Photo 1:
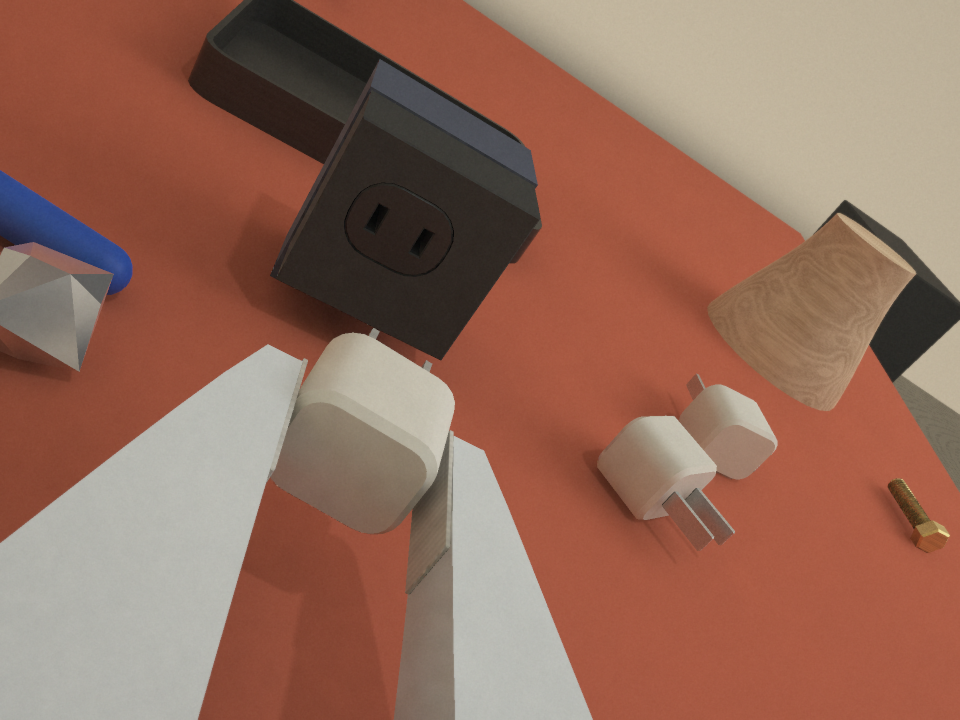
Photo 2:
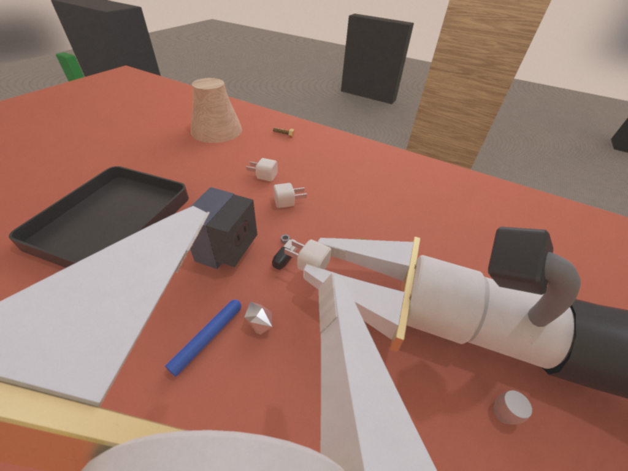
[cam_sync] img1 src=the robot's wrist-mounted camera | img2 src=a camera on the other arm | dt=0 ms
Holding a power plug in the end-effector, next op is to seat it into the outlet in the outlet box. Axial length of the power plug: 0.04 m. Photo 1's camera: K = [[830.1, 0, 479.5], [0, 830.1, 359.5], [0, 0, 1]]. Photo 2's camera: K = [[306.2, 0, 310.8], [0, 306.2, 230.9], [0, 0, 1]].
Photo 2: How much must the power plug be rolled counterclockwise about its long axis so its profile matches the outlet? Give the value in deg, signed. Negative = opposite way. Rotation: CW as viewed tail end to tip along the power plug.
1
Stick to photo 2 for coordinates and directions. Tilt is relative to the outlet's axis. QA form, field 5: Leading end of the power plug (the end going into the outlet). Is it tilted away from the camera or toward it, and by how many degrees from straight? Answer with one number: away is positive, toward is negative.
6°
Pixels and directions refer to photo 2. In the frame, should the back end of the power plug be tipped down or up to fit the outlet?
up
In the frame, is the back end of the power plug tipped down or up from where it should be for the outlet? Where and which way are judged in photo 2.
down
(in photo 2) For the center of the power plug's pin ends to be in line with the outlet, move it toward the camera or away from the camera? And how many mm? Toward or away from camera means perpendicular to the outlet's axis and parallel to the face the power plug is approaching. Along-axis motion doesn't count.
toward, 6.9 mm
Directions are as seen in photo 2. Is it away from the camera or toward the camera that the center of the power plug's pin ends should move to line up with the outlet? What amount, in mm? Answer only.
toward, 6.9 mm
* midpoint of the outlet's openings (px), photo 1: (399, 231)
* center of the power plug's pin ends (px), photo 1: (395, 355)
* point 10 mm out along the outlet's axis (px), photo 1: (396, 248)
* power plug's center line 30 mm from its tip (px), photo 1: (360, 437)
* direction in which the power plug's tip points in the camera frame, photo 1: [0.12, -0.48, 0.87]
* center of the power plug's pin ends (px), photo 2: (288, 246)
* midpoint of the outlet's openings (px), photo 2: (241, 233)
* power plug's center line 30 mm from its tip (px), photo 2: (315, 258)
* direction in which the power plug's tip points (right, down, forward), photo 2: [-0.87, -0.37, 0.31]
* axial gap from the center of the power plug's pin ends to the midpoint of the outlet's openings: 46.7 mm
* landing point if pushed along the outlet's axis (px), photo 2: (245, 233)
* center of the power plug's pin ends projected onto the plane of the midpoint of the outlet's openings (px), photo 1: (408, 255)
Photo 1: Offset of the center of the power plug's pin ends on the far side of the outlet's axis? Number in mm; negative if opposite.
6.3
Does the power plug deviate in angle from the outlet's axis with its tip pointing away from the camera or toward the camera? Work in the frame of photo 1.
away
